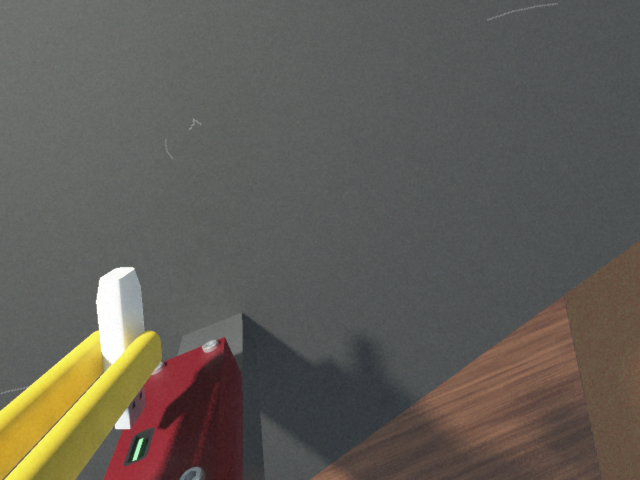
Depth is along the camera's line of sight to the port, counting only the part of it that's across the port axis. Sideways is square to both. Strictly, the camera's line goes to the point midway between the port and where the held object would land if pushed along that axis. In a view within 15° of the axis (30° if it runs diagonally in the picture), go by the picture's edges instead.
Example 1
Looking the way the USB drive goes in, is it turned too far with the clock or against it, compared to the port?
With it
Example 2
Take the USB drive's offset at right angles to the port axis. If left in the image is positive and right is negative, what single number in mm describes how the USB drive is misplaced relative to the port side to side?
-1.7 mm
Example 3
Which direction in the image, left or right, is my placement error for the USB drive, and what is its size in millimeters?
Right, 1.7 mm
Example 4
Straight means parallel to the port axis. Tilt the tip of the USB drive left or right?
Right
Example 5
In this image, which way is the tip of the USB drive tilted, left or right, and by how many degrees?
Left, 19 degrees
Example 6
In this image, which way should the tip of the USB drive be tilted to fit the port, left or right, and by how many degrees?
Right, 19 degrees
